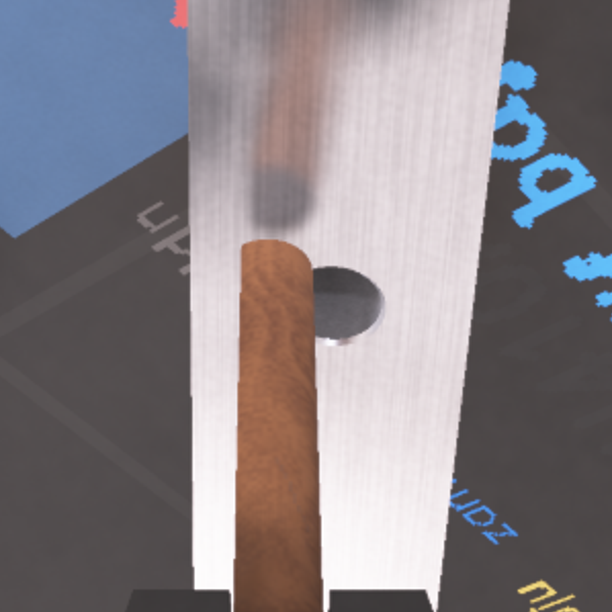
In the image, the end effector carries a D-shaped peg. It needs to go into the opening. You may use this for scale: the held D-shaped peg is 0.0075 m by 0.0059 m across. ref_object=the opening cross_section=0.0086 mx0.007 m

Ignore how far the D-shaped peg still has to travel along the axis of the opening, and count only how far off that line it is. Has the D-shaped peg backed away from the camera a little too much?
No

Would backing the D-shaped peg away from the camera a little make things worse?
No

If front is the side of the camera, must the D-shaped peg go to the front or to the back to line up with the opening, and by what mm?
To the back, 7.6 mm.

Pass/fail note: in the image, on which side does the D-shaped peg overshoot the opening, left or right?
Left

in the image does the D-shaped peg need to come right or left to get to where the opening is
right

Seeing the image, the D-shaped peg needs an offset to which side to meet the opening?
The right

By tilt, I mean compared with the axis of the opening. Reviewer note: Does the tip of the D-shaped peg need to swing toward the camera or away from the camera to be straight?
The tip needs to swing 2.3° away from the camera.

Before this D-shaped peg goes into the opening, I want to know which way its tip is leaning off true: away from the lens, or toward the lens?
Toward the lens

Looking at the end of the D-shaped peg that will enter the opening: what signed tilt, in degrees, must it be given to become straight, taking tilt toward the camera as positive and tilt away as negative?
-2.3°

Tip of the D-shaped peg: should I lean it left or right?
Right.

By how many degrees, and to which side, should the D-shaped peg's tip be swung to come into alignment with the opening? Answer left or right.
3.7 degrees, right
